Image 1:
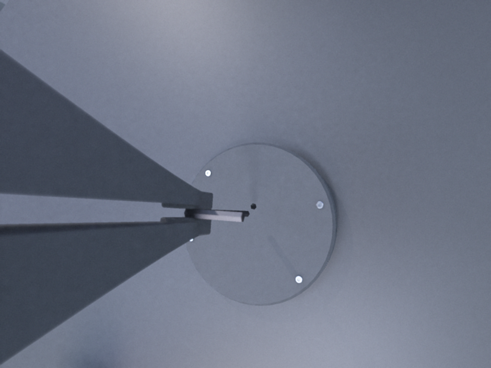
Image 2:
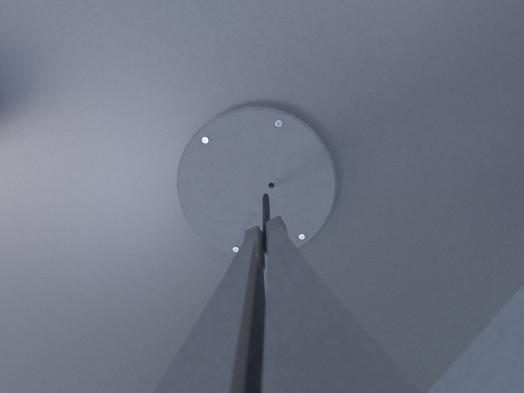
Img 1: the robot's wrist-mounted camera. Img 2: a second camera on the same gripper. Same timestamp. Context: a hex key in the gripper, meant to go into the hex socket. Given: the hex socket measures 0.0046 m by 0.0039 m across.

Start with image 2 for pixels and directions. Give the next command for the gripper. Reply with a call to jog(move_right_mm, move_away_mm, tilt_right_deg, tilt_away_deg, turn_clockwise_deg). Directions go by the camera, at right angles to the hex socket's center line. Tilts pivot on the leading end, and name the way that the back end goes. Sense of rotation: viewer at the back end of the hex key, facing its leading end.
jog(3.6, -2.8, -2, 1, 13)
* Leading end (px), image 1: [246, 213]
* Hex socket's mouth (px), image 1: [253, 206]
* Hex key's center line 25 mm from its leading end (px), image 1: [230, 213]
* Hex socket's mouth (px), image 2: [271, 185]
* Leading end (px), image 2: [265, 196]
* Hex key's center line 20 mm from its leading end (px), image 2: [265, 208]
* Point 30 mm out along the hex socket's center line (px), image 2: [271, 201]
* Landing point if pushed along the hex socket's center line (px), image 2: [265, 189]
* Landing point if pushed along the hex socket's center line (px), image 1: [254, 213]
